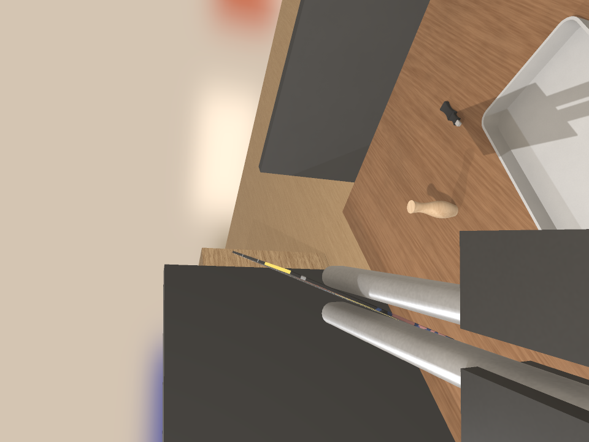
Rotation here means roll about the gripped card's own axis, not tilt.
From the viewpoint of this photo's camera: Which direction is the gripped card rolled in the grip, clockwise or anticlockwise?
clockwise
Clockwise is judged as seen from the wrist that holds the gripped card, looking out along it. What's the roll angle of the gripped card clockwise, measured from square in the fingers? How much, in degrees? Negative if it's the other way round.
23
